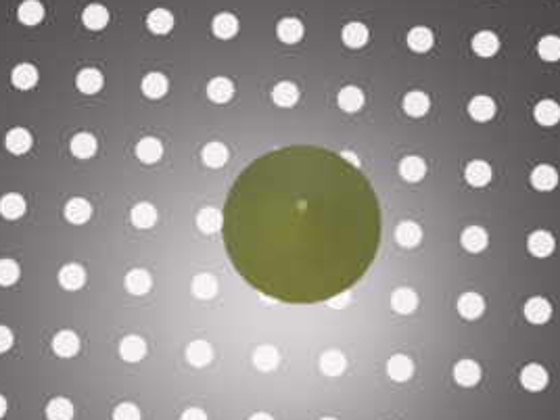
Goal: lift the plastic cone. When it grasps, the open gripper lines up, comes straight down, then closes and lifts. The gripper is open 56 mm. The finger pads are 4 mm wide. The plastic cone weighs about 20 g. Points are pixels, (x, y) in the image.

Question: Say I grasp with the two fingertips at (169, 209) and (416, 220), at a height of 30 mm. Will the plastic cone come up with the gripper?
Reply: Yes.
